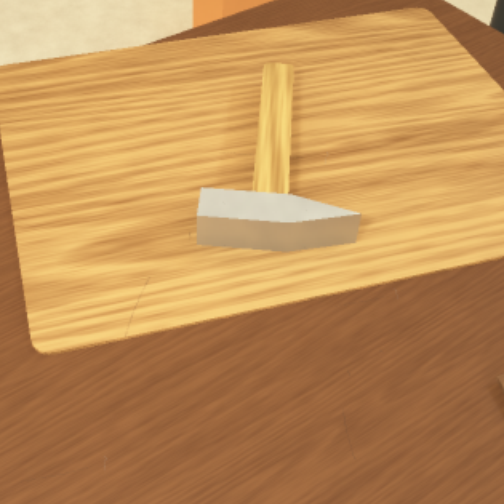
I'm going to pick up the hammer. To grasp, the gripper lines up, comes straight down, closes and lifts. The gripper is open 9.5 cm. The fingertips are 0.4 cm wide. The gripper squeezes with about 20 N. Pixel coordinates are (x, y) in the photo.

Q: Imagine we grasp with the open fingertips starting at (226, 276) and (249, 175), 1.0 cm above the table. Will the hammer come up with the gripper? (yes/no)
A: yes
